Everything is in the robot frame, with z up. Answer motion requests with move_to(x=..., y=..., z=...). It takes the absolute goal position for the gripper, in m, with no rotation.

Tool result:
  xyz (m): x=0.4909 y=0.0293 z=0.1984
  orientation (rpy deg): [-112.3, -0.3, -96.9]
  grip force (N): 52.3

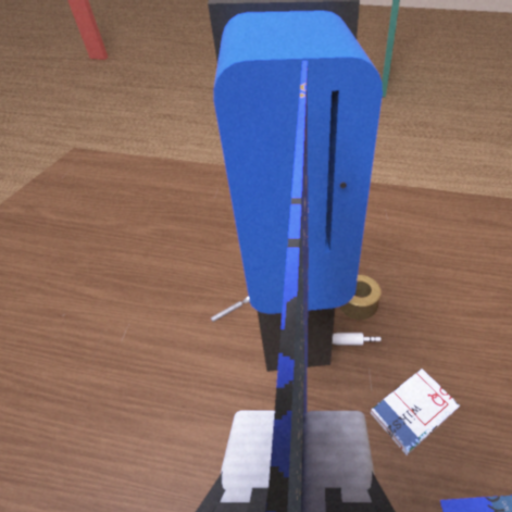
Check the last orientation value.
[-112.3, -0.3, -96.9]
